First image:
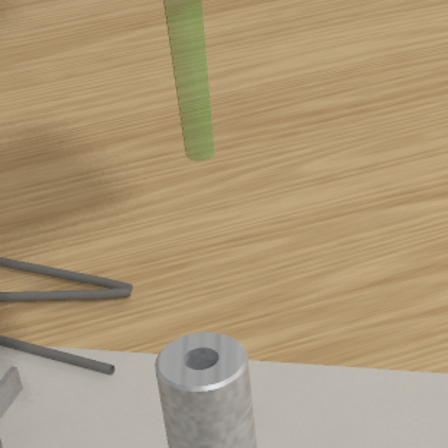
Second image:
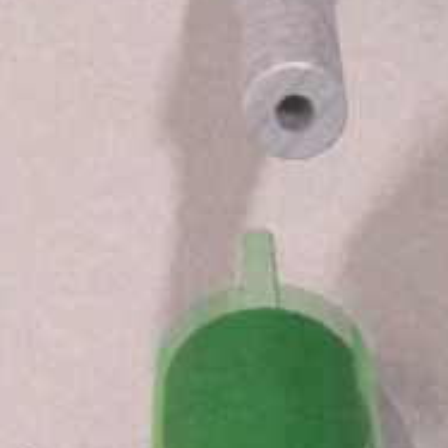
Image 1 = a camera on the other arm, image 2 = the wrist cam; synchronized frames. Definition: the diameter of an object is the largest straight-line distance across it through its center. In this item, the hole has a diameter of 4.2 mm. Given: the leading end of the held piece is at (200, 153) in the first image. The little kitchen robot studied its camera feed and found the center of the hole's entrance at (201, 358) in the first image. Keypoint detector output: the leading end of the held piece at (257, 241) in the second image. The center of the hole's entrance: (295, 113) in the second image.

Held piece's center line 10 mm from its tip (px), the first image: (189, 64)
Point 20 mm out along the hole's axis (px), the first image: (181, 211)
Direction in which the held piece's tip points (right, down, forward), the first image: [0.05, 0.74, 0.67]
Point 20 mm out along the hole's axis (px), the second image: (302, 203)
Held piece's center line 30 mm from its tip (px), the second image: (264, 419)
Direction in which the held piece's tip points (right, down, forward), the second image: [-0.04, -0.62, 0.78]
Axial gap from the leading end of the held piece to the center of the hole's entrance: 24.4 mm
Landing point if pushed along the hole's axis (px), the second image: (253, 128)
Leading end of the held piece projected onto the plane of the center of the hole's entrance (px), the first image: (221, 336)
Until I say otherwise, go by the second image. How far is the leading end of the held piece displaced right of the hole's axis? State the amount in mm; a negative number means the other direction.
-4.5
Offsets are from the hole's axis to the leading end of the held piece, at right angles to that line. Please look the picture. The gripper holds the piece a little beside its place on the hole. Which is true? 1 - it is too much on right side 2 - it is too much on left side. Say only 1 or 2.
2
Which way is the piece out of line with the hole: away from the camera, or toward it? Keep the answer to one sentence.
It is out of line away from the camera.
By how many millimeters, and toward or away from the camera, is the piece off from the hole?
1.4 mm away from the camera.
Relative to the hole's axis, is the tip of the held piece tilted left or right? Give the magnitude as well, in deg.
0°
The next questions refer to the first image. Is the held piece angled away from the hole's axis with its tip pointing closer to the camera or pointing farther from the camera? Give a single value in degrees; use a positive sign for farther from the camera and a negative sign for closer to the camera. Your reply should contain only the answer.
0
